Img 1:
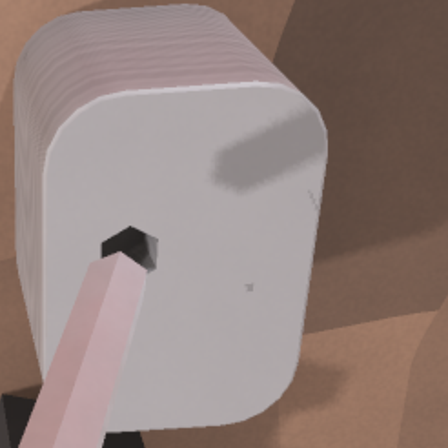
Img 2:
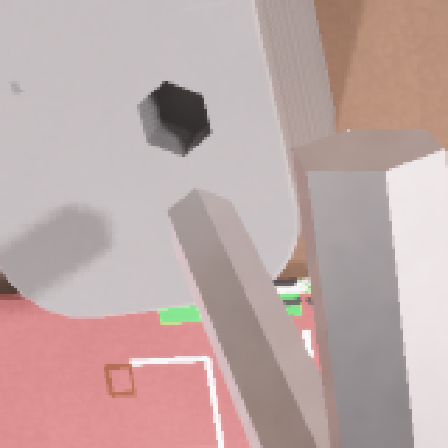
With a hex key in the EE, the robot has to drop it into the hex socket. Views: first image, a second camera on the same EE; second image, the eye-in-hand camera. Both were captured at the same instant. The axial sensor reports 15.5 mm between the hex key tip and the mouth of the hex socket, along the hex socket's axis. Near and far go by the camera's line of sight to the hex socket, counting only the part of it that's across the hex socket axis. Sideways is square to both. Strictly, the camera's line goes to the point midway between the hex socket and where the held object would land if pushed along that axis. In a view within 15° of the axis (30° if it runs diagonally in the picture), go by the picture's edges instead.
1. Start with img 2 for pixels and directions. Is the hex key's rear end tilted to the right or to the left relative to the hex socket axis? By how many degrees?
14° right
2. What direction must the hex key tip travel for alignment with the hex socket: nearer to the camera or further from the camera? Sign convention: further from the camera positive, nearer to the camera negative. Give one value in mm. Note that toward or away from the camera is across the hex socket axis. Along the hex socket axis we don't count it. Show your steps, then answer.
Img 2: leading end at (201, 221), hex socket at (174, 119)
Img 1: leading end at (117, 279), hex socket at (129, 255)
Let g be the gap along the axis, d the offset away from img 2's camera, and s the offset to the right in img 2
s ≈ 6.4 mm
In img 2 it looks 5.9 mm out along the axis: 0.34 g + 0.94 d - 0.05 s = 5.9
In img 1 it looks 1.6 mm out along the axis: 0.46 g - 0.39 d - 0.8 s = 1.6
Solving: g = 15.5 mm, d = 1.0 mm
=> -1.0
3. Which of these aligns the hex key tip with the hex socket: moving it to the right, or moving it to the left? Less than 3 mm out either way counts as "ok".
left
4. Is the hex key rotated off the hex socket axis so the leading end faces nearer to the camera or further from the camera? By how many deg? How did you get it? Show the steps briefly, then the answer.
Leading end at (201, 221)
30 mm back along its center line: (258, 349)
If it were straight, that would be at (126, 366)
The difference has a component of 71.4 px nearer to the camera
At about 12.9 px/mm, that's 71.4 / 12.9 = 5.5 mm
Its rear end leans asin(5.5 / 30) = 11° that way, so its leading end points further from the camera
=> 11° further
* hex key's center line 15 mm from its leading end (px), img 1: (92, 353)
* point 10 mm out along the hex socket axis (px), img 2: (153, 152)
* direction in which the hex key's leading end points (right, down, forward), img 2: [-0.27, -0.44, 0.86]
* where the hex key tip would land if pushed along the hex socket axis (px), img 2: (230, 165)
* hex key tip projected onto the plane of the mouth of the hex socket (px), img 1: (92, 216)
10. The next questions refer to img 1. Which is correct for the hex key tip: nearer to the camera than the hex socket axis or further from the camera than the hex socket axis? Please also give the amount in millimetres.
6.1 mm nearer
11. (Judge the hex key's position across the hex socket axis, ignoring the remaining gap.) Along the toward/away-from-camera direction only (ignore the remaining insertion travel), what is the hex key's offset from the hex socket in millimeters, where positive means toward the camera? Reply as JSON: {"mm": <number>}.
{"mm": 6.1}
